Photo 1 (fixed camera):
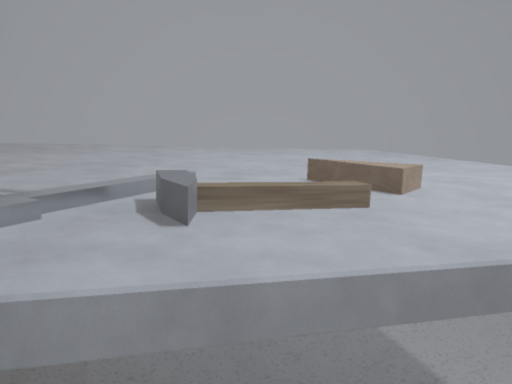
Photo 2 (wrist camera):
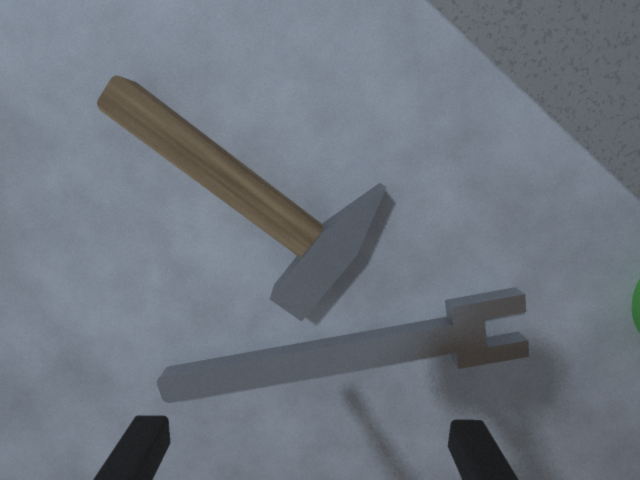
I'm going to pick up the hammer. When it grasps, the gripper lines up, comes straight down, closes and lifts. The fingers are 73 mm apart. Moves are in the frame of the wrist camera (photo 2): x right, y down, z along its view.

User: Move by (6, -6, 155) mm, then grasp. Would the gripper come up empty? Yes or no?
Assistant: Yes

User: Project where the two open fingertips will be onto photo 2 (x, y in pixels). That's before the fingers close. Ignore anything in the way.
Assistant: (271, 305) and (379, 307)
